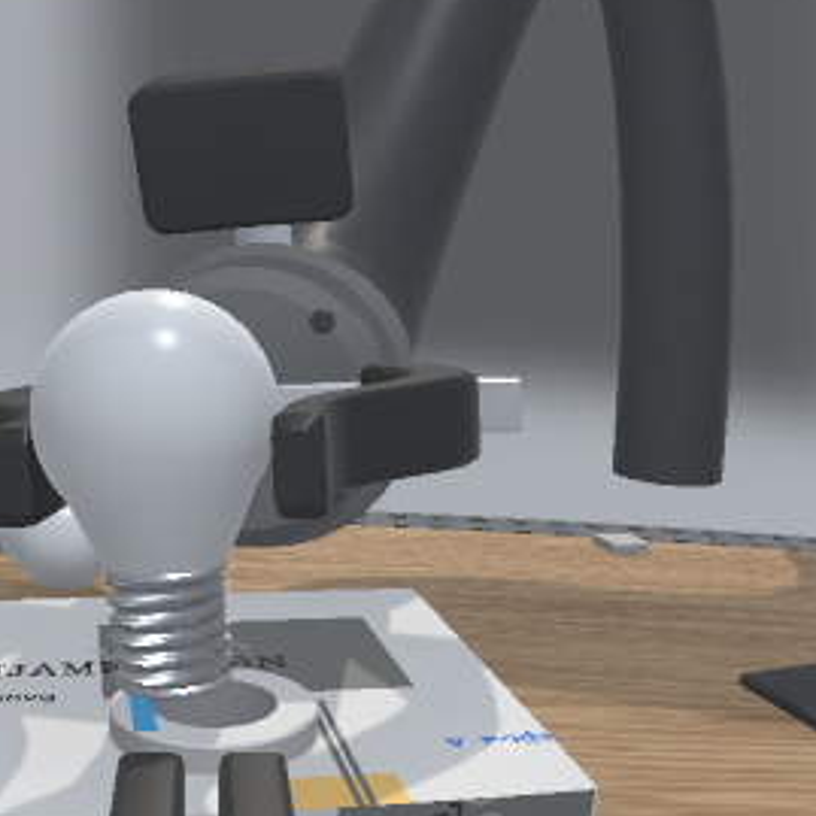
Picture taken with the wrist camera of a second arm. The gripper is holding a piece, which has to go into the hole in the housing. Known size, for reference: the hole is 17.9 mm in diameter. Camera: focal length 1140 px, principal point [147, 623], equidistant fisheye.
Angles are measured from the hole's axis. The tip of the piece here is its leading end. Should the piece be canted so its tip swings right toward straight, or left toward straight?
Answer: Left
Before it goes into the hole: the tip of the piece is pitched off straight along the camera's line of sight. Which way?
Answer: Toward the lens
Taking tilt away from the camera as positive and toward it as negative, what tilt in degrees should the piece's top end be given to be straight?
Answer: -3°
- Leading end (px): [174, 680]
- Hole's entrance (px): [213, 702]
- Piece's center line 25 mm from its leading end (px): [161, 502]
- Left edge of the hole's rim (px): [149, 701]
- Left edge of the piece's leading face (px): [118, 683]
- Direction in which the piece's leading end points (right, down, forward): [0.07, 0.96, 0.27]
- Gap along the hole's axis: 2.8 mm
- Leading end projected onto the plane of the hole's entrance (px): [174, 699]
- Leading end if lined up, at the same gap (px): [213, 683]
